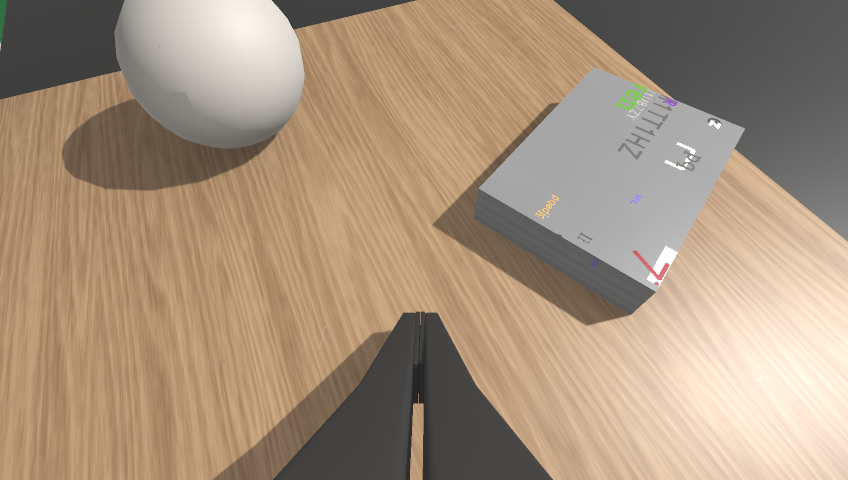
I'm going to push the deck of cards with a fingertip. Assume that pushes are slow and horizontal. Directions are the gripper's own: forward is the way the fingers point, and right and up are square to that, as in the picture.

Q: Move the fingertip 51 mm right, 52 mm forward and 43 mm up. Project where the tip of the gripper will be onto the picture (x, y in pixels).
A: (540, 178)

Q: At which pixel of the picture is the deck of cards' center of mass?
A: (609, 173)

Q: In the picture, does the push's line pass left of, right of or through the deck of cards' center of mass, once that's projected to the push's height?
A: Left of it

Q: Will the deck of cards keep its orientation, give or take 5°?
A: No
